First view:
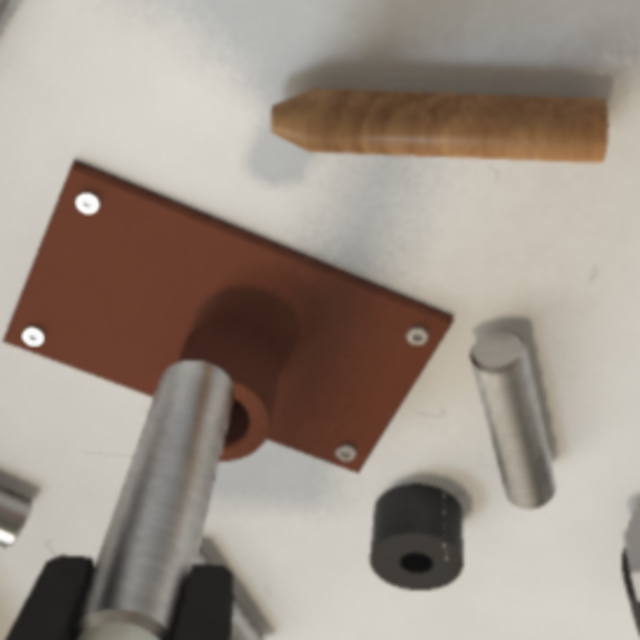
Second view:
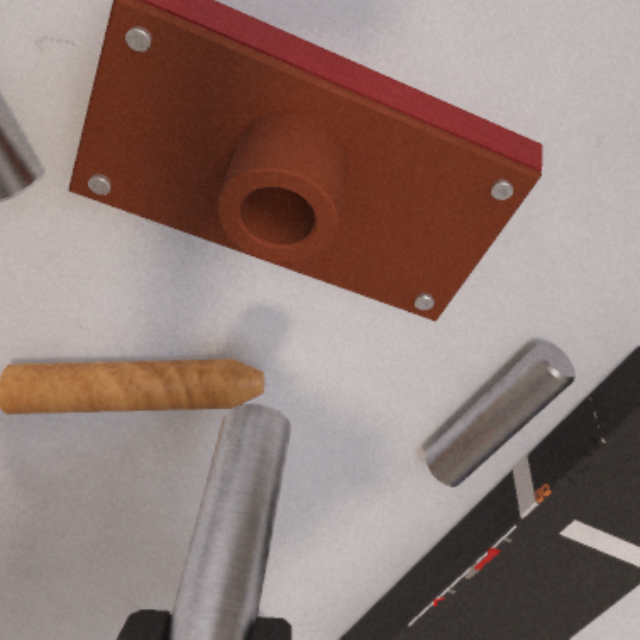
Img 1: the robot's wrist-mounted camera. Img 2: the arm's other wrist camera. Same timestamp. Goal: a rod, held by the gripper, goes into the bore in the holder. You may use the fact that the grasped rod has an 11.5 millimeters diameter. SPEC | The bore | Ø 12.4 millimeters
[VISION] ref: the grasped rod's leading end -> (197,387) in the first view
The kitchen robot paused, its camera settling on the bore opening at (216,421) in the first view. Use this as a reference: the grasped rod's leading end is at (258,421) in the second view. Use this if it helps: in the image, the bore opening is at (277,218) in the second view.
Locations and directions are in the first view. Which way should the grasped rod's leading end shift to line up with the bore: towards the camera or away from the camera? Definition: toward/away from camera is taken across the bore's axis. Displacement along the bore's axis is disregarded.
away

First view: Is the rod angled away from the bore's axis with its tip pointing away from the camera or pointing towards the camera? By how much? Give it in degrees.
0.3 degrees towards
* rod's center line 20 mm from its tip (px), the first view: (167,489)
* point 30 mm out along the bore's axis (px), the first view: (183,558)
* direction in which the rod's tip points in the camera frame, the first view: [0.00, -0.40, 0.92]
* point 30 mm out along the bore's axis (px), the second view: (240,356)
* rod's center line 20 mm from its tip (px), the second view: (233,533)
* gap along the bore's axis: 21.7 mm
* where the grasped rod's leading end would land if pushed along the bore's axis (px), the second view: (279,325)
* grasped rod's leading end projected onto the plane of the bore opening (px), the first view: (221,303)
